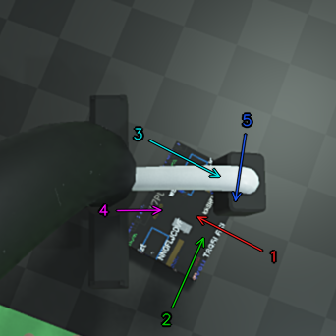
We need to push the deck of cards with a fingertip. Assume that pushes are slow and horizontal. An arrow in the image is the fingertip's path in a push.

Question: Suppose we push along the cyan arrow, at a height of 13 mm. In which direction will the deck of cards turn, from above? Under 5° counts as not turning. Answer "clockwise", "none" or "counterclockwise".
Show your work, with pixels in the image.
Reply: The push goes from (149, 140) to (219, 176).
In the image, it goes mostly right.
The center of mass is at (185, 211).
The push's line passes above the center of mass.
Pushing right, above the center of mass, turns it clockwise.
Answer: clockwise
